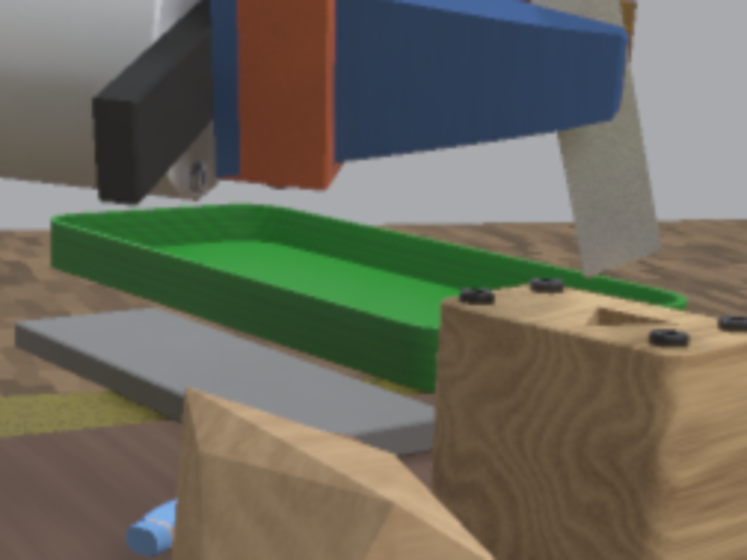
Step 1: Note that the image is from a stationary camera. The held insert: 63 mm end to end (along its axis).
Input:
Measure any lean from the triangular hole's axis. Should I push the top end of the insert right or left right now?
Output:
Right
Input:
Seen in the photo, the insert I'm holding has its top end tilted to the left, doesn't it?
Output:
Yes
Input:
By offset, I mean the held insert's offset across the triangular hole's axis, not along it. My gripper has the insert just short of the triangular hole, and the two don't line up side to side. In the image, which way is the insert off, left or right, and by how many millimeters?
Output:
Left, 2.0 mm
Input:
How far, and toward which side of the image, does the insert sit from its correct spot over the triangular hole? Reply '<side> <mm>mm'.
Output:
left 2.0mm
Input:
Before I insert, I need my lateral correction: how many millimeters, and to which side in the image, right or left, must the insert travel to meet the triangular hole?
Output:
2.0 mm, right
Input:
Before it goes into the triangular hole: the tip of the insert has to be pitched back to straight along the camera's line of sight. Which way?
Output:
Toward the lens
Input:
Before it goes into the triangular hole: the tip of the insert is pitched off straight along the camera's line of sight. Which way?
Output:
Away from the lens
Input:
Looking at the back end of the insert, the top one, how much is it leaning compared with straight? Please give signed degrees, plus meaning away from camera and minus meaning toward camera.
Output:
-16°
